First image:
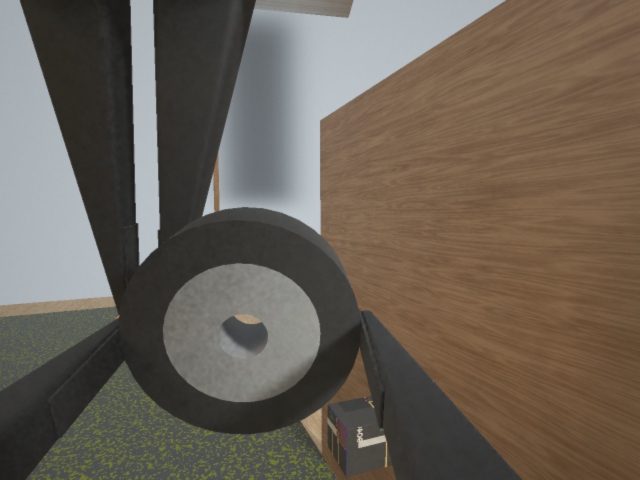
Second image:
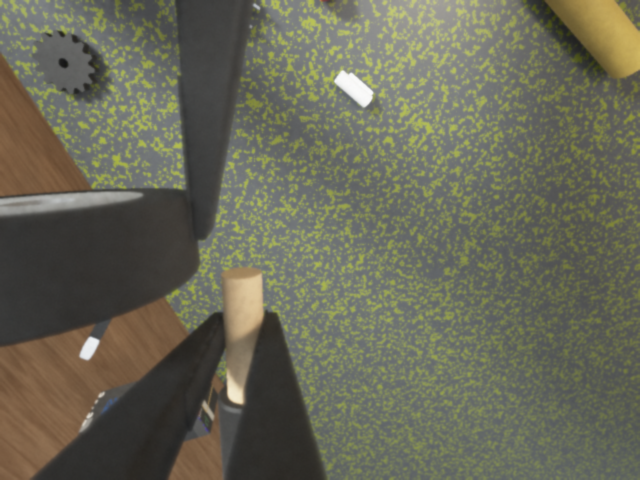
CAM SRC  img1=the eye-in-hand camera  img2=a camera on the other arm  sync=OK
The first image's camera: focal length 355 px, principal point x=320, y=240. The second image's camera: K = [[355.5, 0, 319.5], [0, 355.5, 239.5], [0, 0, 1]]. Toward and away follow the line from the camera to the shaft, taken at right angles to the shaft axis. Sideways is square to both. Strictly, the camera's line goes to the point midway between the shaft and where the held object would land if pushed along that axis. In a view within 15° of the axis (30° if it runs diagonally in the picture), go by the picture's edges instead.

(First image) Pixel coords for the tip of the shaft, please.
x=127, y=330
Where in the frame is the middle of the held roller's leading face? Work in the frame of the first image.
x=251, y=305
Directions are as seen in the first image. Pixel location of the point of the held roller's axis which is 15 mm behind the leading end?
x=243, y=334
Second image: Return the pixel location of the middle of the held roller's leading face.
x=57, y=284
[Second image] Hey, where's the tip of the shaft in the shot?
x=241, y=272
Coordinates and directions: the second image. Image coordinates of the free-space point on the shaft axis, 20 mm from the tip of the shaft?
x=237, y=182
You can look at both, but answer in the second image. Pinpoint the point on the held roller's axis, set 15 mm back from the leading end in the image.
x=40, y=206
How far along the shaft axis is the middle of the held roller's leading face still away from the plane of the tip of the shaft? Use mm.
1.2 mm
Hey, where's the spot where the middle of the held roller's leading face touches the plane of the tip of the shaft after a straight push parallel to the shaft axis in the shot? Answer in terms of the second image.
x=57, y=289
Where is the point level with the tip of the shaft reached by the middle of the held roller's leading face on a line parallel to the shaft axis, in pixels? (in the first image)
x=252, y=303
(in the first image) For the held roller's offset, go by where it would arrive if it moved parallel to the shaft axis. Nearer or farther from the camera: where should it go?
farther
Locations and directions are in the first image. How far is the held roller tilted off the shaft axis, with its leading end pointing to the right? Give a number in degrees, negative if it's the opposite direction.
-1
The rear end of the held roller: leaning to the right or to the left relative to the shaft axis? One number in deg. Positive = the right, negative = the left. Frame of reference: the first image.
1
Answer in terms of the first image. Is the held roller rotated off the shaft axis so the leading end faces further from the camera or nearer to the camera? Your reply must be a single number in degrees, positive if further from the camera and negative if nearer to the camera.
2
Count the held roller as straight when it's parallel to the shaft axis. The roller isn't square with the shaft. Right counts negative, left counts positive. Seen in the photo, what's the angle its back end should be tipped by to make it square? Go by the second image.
-2°
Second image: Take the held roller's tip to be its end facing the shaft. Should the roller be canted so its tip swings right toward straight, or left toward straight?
Left
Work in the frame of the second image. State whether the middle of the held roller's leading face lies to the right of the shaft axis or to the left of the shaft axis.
Left
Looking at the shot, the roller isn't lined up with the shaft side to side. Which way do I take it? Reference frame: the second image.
Right
